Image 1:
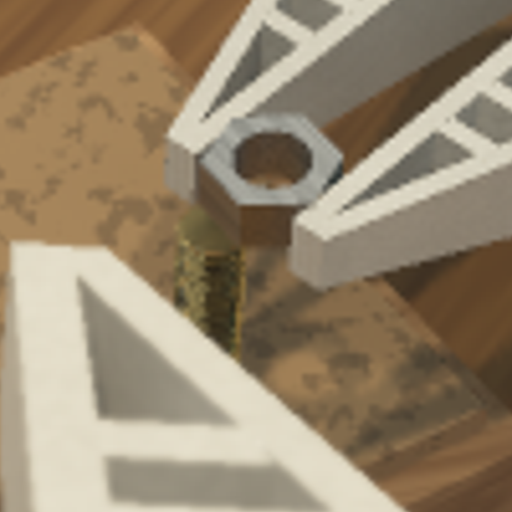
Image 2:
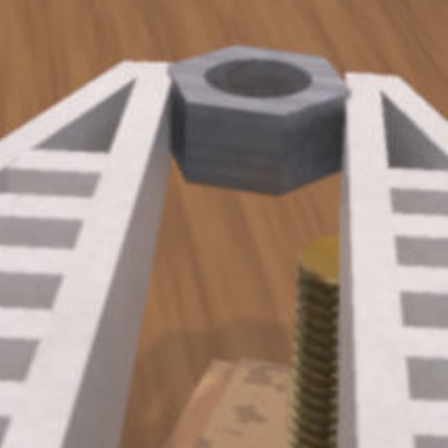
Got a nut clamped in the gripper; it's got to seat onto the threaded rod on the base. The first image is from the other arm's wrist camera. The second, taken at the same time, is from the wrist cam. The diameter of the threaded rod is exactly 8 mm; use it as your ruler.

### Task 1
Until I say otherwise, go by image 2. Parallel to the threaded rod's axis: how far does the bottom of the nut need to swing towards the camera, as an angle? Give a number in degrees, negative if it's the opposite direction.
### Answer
-3
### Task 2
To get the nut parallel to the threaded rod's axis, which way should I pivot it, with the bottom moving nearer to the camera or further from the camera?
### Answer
Further
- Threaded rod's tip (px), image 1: (212, 227)
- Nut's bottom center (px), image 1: (270, 204)
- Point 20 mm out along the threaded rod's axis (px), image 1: (219, 91)
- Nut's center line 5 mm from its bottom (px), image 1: (271, 171)
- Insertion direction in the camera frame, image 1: [0.02, 0.72, 0.70]
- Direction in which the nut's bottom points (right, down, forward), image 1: [0.05, 0.69, 0.72]
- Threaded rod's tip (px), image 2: (346, 257)
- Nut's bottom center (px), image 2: (255, 158)
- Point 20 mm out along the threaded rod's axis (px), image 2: (362, 31)
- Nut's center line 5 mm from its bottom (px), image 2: (257, 99)
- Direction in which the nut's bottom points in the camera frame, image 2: [-0.06, 0.94, 0.35]
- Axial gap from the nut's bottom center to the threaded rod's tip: 8.7 mm
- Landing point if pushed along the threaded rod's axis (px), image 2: (251, 253)
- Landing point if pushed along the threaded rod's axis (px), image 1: (266, 262)
